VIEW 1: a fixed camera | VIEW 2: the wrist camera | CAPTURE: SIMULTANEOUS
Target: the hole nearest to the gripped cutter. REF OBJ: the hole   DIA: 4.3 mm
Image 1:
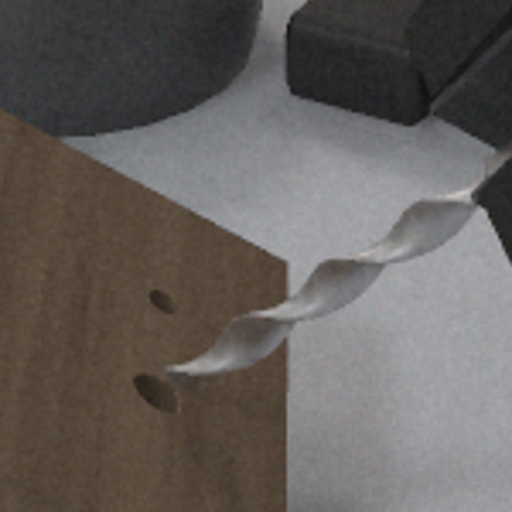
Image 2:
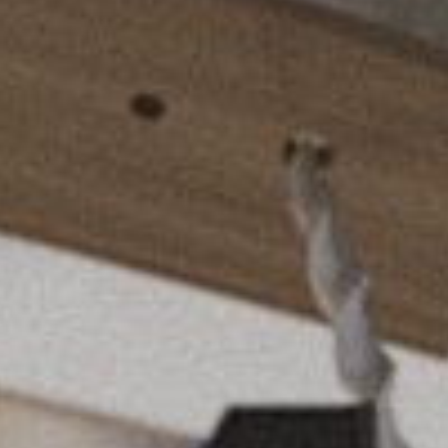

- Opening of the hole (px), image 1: (157, 392)
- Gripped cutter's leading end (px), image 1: (183, 380)
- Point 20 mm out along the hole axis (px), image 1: (285, 217)
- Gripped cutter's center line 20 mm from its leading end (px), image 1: (354, 271)
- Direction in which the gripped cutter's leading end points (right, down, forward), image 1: [-0.70, 0.47, 0.53]
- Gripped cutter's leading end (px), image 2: (304, 158)
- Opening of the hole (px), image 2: (307, 154)
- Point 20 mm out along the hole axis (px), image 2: (271, 335)
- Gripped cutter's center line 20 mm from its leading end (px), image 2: (349, 311)
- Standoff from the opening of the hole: 1.9 mm
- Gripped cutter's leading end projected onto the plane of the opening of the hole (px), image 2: (307, 142)
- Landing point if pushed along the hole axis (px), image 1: (170, 396)
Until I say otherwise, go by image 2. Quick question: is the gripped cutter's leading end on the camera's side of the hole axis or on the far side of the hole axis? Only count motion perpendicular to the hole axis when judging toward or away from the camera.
Camera's side
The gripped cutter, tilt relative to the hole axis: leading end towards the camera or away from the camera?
Away
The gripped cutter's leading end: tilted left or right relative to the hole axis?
Left
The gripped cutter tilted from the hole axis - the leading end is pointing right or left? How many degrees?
15° left
